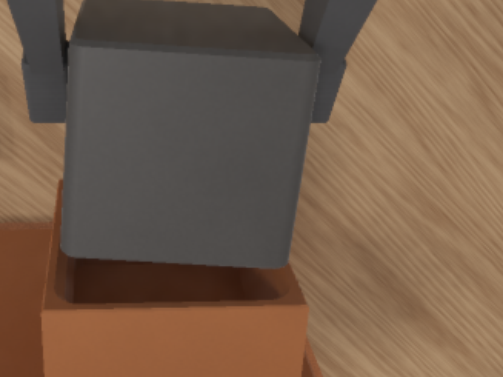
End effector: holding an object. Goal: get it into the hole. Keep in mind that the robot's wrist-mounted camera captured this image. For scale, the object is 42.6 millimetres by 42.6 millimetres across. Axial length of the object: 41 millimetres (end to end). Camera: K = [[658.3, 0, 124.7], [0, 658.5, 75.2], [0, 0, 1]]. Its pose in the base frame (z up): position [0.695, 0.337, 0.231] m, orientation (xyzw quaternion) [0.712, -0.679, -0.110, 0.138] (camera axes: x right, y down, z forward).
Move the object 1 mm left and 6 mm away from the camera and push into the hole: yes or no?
No. Swing the object's rear end 3.6° left and 3.5° toward the camera, pivoting on its leading end. Then make that move, and push it straight in.

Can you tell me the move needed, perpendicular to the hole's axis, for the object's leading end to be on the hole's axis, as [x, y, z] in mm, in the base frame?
[0.0, 0.0, -5.8]

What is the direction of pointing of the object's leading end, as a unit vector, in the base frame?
[-1.00, 0.02, 0.05]

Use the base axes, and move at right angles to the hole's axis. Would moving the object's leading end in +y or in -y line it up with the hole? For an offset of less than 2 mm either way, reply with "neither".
neither
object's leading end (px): (167, 209)
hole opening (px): (164, 232)
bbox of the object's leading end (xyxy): [64, 163, 284, 269]
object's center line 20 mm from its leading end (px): (176, 121)
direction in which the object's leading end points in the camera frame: [-0.07, 0.95, 0.29]
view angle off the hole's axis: 56.4°
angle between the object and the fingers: 28.2°
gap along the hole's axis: 10 mm
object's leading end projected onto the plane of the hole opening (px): (166, 247)
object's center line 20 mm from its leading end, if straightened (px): (170, 123)
